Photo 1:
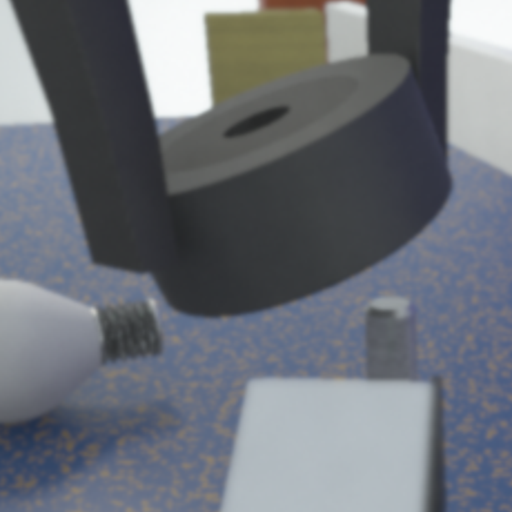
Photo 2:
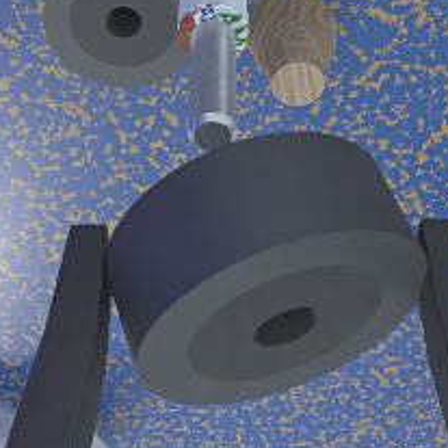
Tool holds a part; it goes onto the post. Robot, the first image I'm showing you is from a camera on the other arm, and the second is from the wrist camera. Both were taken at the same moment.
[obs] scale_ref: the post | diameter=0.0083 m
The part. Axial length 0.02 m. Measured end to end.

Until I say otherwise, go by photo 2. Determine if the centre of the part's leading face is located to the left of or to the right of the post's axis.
Right
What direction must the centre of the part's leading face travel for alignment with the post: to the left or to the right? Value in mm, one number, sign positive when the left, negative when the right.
5
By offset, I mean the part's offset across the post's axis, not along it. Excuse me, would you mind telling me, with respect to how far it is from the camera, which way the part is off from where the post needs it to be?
Too far from the camera
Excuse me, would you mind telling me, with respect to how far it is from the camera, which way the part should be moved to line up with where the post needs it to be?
Nearer the camera
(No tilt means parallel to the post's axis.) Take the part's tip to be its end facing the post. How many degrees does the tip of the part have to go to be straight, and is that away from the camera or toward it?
12°, away from the camera
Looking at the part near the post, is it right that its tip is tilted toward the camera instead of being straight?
Yes
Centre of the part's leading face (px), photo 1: (310, 236)
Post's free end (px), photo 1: (390, 303)
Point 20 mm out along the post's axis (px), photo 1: (387, 179)
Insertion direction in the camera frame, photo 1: [-0.02, 0.92, 0.40]
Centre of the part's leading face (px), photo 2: (245, 229)
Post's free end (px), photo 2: (212, 136)
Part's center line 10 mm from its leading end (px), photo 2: (265, 277)
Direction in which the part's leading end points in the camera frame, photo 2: [-0.32, -0.79, 0.52]
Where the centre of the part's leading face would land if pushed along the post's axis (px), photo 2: (244, 190)
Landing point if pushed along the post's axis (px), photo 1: (313, 295)
